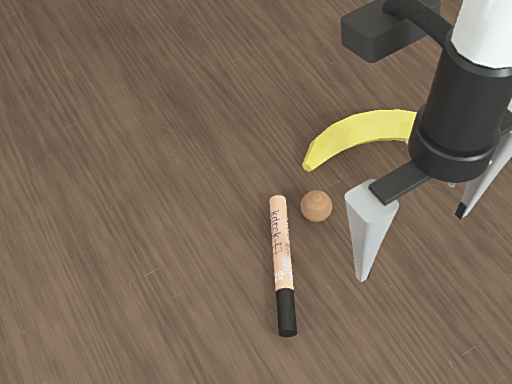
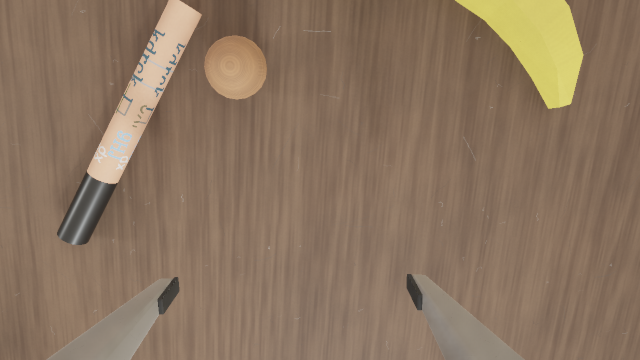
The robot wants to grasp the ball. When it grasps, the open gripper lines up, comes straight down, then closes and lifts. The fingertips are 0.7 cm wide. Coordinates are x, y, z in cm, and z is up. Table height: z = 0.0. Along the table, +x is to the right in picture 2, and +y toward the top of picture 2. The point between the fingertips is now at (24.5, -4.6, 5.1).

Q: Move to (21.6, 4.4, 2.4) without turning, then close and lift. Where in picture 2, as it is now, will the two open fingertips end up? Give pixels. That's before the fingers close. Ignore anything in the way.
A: (123, 82) and (341, 80)

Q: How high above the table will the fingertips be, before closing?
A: 2.4 cm

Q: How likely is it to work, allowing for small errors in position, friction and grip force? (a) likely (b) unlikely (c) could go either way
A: b
